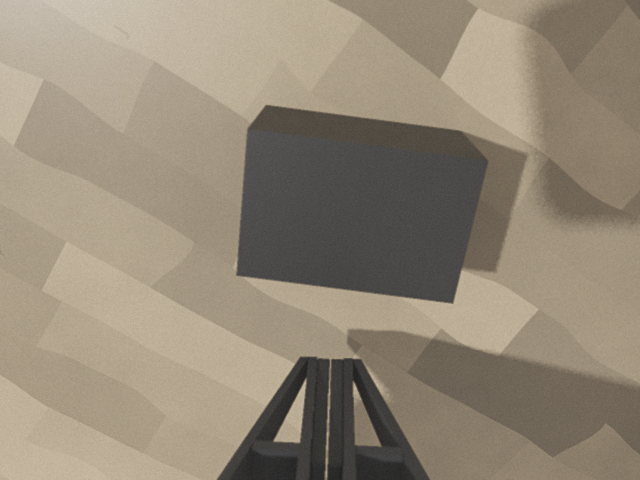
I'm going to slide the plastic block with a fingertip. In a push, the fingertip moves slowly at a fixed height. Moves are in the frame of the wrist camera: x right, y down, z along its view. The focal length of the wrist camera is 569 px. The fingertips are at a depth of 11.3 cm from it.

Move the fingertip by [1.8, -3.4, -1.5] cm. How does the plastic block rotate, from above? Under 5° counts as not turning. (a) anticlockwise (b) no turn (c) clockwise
a

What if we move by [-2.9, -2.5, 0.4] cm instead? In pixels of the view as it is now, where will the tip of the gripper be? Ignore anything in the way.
[189, 239]

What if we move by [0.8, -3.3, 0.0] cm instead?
[371, 196]

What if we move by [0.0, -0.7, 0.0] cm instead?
[330, 330]
